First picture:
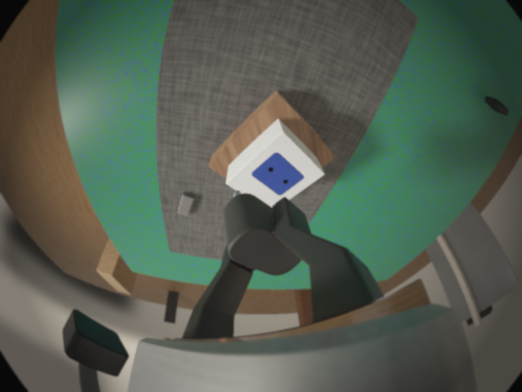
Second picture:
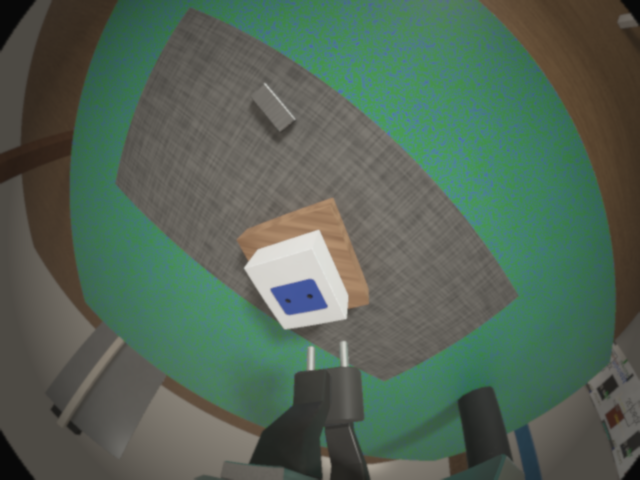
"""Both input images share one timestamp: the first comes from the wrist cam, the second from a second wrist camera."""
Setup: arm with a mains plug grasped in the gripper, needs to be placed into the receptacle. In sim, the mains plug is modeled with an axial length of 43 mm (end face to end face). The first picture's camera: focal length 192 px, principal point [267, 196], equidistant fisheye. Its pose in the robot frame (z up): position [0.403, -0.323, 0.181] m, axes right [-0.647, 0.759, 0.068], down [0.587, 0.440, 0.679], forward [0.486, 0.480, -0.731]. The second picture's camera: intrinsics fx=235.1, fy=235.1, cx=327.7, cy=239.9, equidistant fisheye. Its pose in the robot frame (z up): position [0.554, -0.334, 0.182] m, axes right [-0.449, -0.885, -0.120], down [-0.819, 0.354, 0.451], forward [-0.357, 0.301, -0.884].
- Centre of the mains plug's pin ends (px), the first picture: [249, 201]
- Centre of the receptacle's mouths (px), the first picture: [278, 175]
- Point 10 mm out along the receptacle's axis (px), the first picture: [279, 183]
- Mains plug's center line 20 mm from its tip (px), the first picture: [257, 222]
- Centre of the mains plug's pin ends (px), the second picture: [326, 345]
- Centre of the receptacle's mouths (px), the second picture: [298, 298]
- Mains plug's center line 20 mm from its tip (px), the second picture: [327, 379]
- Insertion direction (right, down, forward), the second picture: [0.12, -0.45, 0.88]
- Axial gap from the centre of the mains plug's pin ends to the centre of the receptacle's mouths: 51.3 mm
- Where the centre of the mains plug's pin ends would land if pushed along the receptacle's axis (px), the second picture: [335, 288]
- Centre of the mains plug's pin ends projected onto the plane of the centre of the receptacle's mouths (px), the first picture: [250, 155]
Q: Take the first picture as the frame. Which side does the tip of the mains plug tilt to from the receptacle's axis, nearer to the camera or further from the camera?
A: Further
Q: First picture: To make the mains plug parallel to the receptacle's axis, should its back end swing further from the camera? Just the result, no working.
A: Yes
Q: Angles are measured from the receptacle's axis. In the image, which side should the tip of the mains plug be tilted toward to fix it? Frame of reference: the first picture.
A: Right
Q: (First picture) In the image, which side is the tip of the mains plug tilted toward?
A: Left
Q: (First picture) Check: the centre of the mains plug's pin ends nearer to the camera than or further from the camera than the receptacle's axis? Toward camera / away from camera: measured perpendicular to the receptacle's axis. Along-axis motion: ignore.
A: Nearer
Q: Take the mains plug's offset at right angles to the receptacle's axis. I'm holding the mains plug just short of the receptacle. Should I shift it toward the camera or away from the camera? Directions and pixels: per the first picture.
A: I should shift it away from the camera.
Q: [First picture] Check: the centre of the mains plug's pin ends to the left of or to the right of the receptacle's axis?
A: Left
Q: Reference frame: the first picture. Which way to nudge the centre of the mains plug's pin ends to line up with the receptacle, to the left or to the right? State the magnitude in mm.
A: Right, 21.5 mm
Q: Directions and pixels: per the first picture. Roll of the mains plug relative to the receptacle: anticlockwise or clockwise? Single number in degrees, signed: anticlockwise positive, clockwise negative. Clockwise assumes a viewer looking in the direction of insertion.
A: 0
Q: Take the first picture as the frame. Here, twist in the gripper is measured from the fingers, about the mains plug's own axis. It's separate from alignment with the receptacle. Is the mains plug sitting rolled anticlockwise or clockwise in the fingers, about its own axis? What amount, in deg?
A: 0°
